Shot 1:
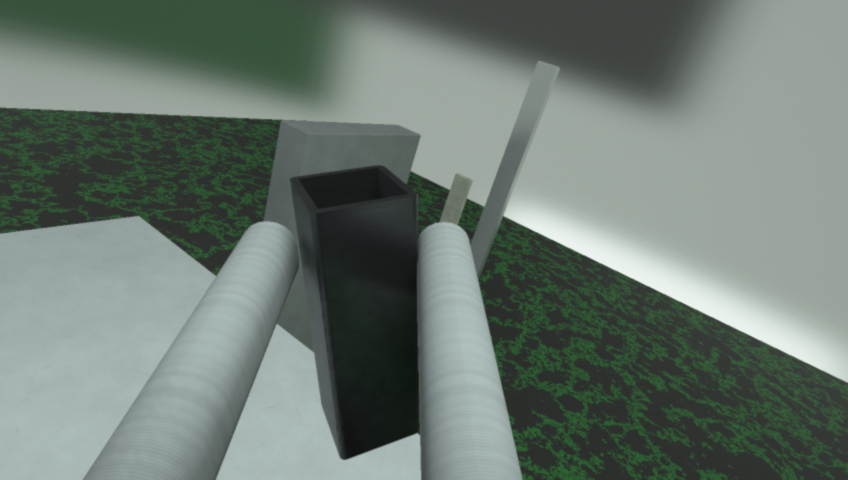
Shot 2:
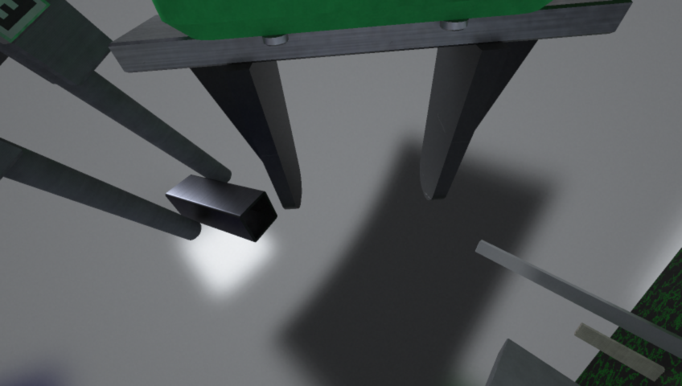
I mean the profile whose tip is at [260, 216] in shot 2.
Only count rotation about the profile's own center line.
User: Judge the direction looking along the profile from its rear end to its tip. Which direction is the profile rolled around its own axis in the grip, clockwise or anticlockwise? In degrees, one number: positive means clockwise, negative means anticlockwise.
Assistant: -23
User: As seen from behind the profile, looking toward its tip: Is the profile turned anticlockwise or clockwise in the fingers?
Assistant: anticlockwise
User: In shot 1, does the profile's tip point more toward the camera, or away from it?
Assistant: away
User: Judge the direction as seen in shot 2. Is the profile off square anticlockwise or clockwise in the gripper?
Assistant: clockwise
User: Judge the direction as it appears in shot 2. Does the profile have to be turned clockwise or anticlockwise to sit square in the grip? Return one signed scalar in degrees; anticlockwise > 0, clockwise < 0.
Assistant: 23
